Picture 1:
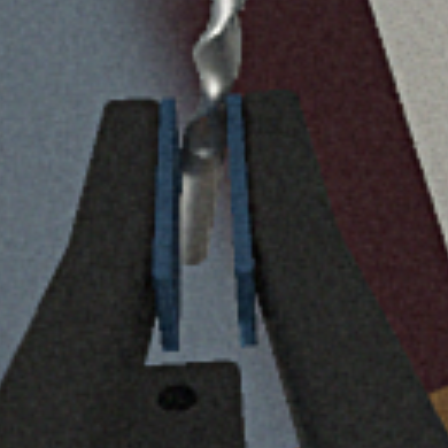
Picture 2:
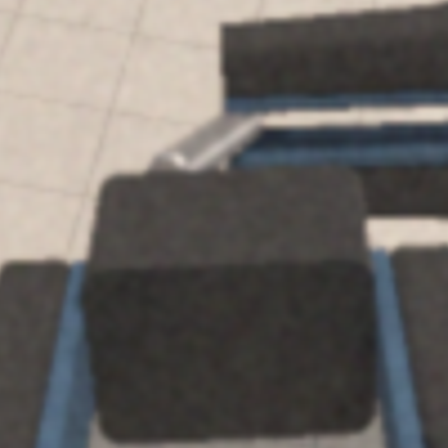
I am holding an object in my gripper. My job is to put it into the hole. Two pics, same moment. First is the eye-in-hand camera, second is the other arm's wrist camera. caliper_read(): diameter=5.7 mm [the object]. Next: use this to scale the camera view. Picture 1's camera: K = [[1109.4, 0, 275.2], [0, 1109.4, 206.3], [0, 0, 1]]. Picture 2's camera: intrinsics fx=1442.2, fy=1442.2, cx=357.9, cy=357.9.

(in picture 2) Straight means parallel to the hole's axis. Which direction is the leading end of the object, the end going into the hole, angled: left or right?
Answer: left
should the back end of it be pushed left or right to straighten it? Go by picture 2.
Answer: left
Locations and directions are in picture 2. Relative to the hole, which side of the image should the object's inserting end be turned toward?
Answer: Right
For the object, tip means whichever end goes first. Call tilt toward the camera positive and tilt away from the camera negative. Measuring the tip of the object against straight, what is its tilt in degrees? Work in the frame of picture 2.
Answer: +6°
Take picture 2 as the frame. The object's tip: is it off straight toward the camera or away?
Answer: Toward, by 6°.
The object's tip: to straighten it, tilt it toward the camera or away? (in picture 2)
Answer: Away, by 6°.
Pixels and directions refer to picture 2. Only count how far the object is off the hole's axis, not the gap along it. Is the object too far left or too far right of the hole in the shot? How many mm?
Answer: Left, 1.8 mm
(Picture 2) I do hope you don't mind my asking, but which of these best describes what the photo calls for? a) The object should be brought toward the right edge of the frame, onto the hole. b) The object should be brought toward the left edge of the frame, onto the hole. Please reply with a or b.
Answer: a
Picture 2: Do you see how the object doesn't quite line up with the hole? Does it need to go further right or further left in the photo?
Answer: It needs to go further right.
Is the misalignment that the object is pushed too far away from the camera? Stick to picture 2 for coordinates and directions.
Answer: Yes
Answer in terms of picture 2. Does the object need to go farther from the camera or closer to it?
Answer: Closer to the camera, by 4.3 mm.
